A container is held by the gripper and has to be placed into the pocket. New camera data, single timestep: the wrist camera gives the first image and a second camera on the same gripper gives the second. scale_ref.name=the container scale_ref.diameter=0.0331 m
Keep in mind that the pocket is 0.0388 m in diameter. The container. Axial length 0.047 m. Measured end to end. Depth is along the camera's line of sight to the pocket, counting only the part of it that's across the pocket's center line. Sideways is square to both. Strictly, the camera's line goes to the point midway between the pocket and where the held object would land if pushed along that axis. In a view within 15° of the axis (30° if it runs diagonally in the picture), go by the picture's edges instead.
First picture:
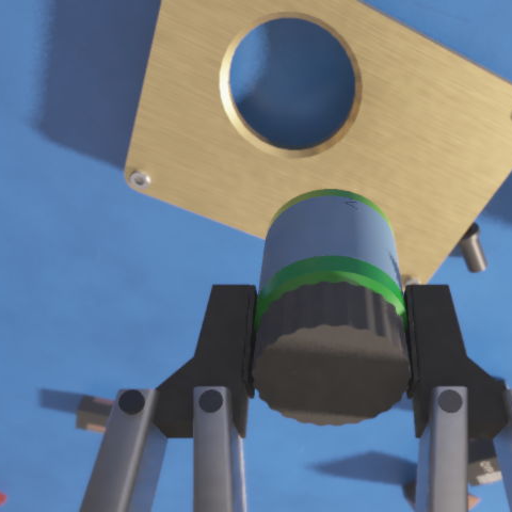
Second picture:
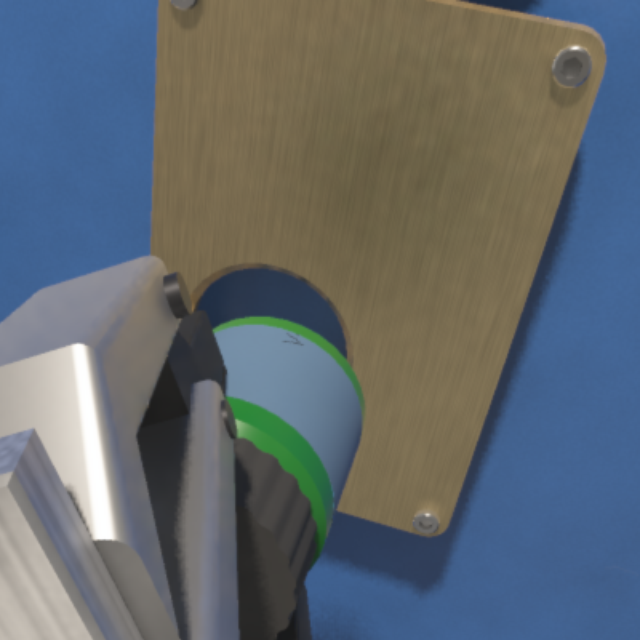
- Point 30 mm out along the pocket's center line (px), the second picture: x=220, y=416
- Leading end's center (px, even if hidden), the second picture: x=273, y=400
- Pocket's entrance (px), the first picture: x=291, y=91
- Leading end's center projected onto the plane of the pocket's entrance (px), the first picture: x=329, y=159
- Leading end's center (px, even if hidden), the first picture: x=329, y=241
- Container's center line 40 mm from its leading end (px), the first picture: x=331, y=355
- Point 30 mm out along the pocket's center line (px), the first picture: x=285, y=132
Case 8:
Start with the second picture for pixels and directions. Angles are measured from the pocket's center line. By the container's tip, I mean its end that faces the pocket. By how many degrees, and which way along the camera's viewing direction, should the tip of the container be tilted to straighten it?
2° toward the camera
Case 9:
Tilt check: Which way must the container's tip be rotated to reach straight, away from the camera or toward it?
The tip must be rotated 2° toward the camera.
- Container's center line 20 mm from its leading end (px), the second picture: x=240, y=463
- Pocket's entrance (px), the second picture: x=264, y=350
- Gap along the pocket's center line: 48 mm
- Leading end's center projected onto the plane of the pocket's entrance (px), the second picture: x=338, y=289
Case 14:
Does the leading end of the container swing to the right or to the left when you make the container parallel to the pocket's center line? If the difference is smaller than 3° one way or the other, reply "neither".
neither
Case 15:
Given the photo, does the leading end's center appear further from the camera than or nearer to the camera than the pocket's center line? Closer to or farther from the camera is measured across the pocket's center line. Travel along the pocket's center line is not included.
Nearer
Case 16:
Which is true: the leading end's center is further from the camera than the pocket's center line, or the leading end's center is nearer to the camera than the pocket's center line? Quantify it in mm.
Nearer, 23 mm
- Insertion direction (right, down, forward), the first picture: [0.00, -0.67, 0.74]
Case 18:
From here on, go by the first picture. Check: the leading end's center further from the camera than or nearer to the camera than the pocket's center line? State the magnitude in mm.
Further, 20 mm
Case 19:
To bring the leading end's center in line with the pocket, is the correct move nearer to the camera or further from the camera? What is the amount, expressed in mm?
Nearer, 20 mm
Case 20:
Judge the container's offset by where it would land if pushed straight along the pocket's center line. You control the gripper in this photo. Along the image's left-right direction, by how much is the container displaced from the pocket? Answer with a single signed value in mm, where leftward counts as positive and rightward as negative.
-13 mm
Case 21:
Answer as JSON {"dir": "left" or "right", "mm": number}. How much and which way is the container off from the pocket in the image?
{"dir": "right", "mm": 13}
